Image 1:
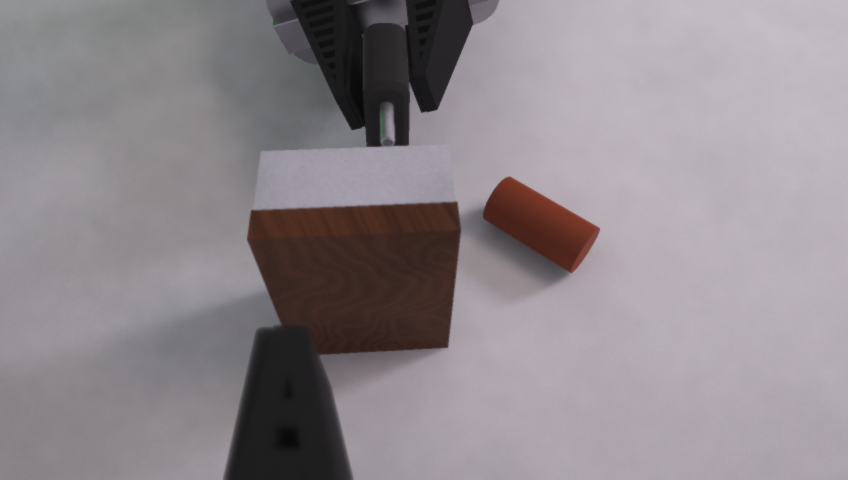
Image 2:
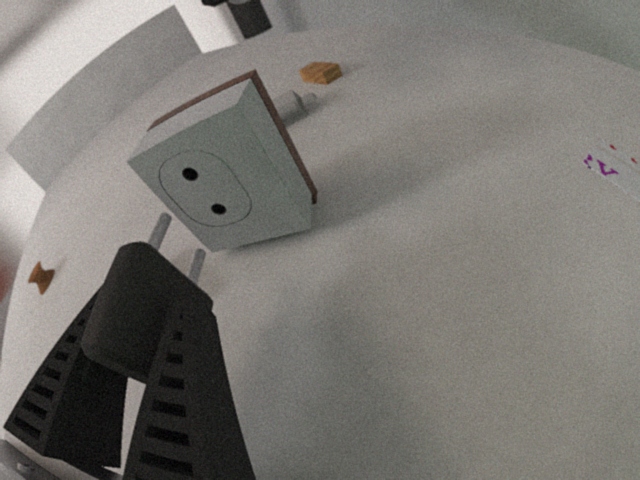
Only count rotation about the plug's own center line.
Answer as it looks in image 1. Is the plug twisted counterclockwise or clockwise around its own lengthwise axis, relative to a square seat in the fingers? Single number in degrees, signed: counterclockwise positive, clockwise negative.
-17
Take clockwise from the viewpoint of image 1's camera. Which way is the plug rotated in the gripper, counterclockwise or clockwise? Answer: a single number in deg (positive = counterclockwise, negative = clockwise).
-17
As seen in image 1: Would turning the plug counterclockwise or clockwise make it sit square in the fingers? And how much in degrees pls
17 degrees counterclockwise
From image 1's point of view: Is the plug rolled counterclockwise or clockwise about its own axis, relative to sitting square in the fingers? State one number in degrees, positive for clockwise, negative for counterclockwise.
+17
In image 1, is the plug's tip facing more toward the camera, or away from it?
Toward
